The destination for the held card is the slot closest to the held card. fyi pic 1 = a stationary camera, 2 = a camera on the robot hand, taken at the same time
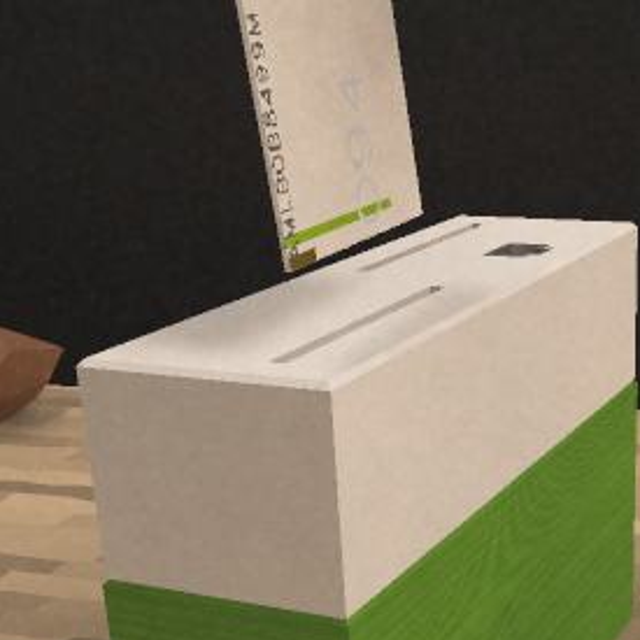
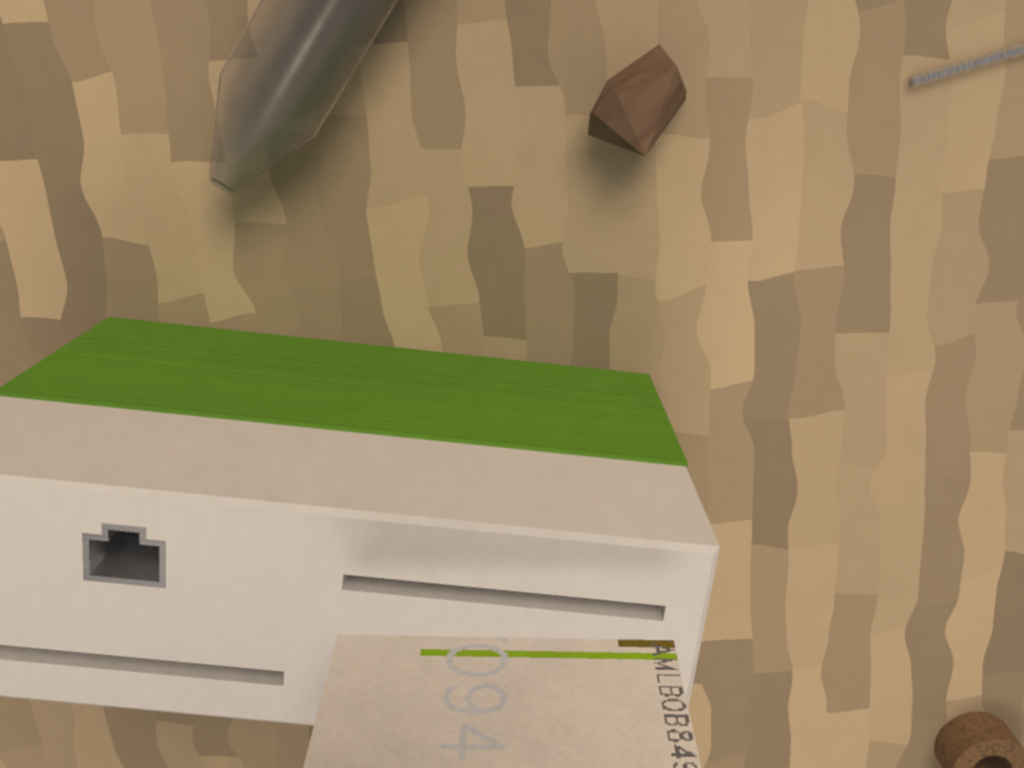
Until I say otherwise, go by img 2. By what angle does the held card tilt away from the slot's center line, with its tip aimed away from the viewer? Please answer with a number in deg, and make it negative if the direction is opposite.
-7
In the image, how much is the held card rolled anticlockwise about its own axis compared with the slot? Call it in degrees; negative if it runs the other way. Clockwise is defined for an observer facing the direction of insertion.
5
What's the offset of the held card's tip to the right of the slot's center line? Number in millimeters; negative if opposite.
0.3
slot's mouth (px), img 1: [365, 320]
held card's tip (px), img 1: [361, 240]
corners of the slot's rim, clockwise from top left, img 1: [267, 362], [430, 286], [445, 287], [285, 363]
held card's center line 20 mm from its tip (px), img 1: [340, 110]
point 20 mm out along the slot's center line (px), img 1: [358, 196]
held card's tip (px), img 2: [505, 638]
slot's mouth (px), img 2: [504, 597]
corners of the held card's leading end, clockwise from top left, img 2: [346, 633], [664, 639], [664, 643], [346, 638]
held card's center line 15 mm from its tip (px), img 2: [504, 705]
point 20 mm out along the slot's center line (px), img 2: [503, 664]
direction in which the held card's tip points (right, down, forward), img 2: [0.01, -0.42, 0.91]
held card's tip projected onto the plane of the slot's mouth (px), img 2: [505, 597]
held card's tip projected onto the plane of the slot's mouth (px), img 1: [365, 321]
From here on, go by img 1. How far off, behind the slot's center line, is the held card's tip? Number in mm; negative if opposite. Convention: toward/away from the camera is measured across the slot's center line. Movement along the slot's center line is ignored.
-0.3
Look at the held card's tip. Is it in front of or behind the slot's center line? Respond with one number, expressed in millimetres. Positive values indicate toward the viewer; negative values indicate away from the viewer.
0.3
